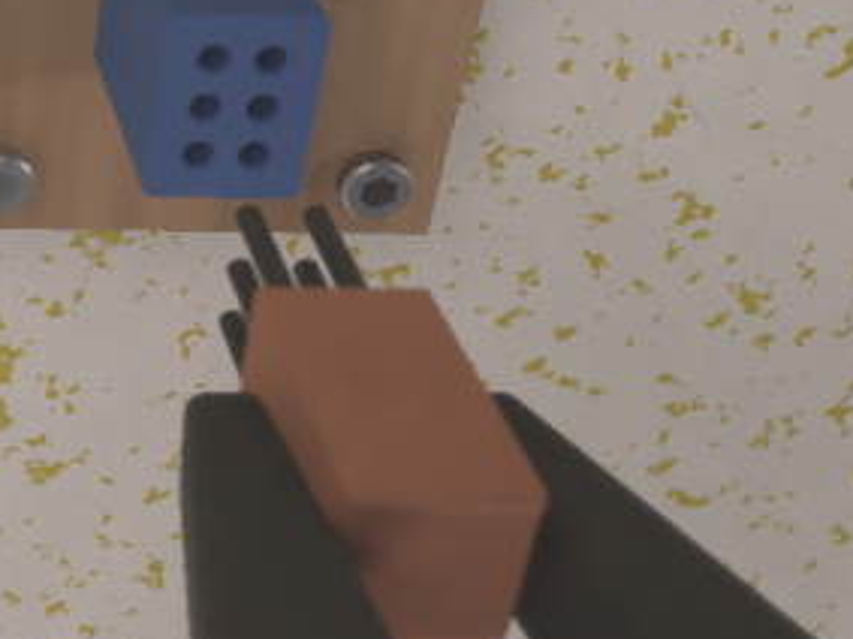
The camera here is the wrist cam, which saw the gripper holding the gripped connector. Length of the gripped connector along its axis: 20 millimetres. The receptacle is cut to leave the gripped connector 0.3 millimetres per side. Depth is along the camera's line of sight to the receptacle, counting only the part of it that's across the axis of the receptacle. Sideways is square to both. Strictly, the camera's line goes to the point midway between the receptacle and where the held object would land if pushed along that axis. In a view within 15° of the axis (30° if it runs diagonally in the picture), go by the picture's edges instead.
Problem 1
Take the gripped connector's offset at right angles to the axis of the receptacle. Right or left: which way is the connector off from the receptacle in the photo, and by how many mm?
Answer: Left, 2 mm
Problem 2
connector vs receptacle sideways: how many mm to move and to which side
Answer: 2 mm, right
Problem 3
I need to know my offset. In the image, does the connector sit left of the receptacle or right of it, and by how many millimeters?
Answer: Left of it, 2 mm
